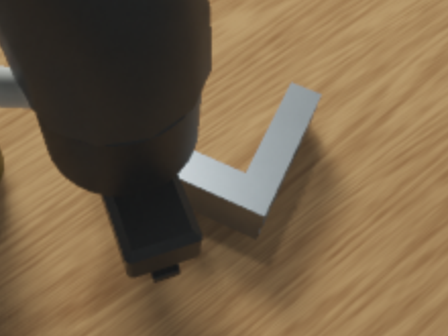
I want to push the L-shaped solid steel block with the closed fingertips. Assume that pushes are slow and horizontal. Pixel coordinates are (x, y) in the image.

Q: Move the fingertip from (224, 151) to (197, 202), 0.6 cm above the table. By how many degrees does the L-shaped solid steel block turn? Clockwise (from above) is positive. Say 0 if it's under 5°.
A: -15
